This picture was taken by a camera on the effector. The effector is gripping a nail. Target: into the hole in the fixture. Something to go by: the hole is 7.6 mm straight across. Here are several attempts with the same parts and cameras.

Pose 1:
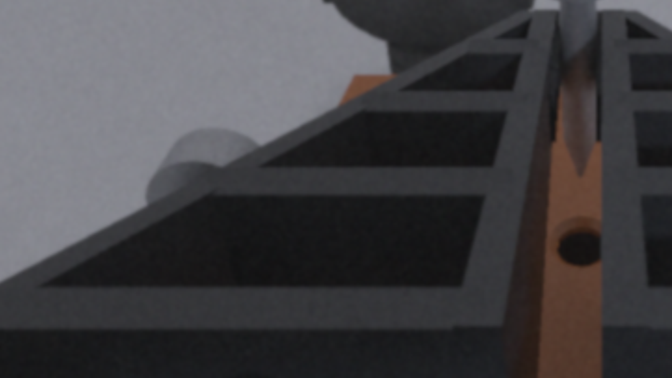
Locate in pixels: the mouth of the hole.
(581, 241)

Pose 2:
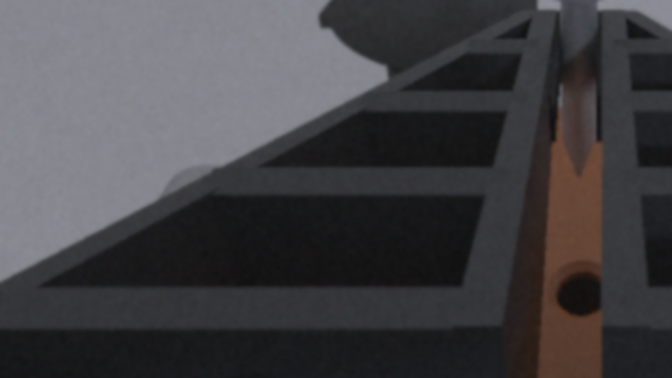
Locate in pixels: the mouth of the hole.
(581, 287)

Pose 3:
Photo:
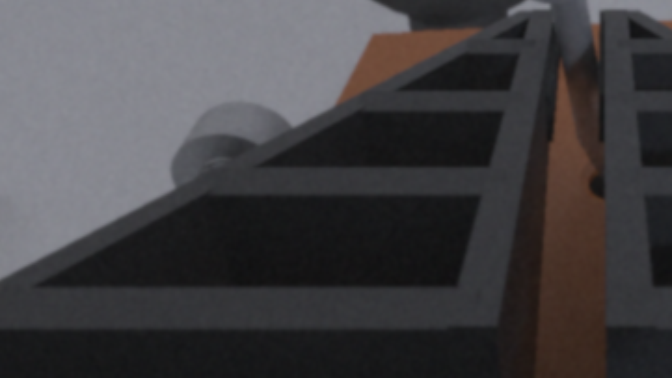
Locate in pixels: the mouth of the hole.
(614, 175)

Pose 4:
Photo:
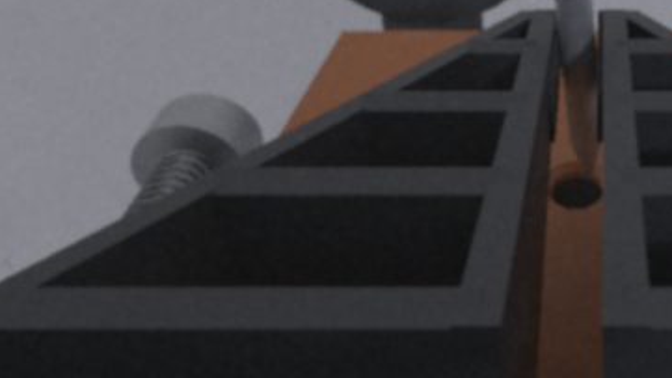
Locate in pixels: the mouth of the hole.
(576, 184)

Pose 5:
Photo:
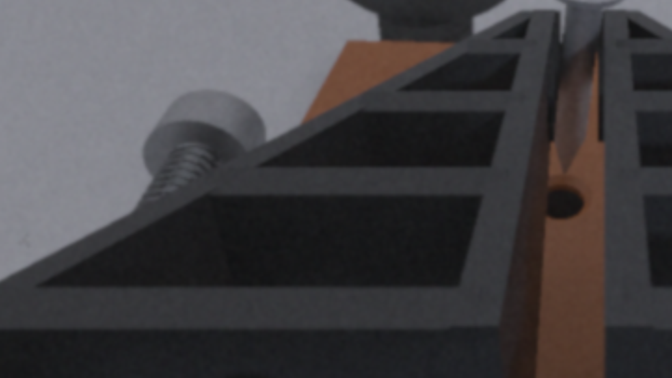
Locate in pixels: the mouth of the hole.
(561, 196)

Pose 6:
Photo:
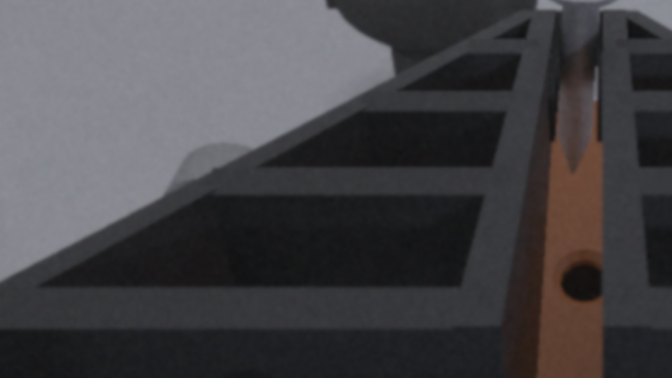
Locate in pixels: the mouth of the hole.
(584, 275)

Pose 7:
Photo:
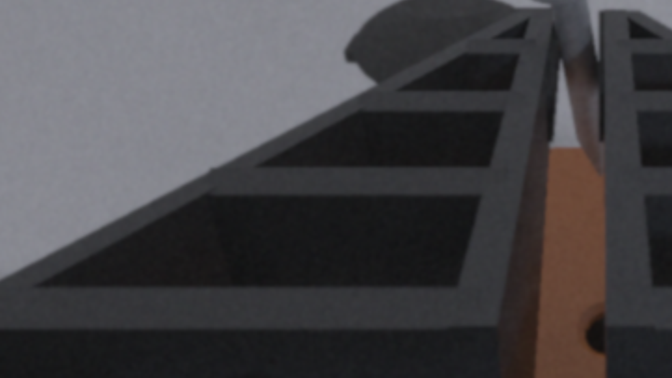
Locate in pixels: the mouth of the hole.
(608, 327)

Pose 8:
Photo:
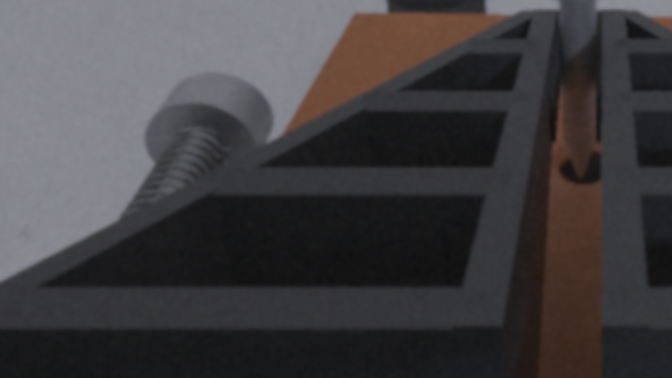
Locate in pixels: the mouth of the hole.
(584, 160)
